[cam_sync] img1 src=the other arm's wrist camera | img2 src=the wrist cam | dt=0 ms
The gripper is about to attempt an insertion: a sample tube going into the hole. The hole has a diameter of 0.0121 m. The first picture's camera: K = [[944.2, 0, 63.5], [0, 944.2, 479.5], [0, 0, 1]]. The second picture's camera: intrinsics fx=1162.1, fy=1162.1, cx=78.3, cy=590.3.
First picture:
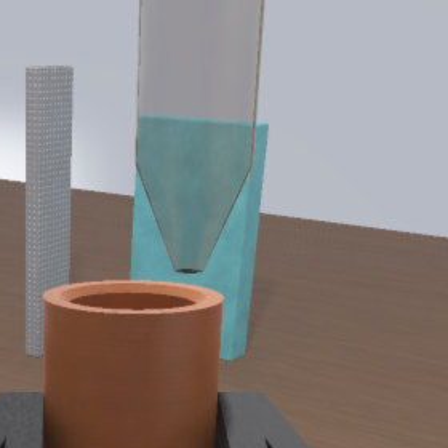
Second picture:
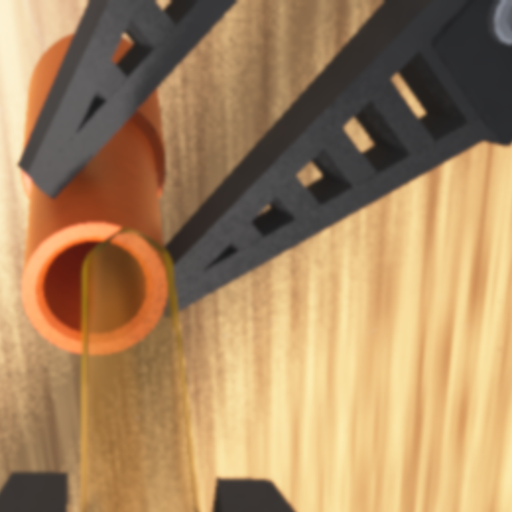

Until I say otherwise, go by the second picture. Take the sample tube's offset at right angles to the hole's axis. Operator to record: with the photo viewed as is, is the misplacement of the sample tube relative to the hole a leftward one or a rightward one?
Rightward
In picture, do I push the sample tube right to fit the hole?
No
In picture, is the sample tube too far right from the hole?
Yes
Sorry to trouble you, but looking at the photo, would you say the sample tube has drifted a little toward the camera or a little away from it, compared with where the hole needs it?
toward
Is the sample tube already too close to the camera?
Yes
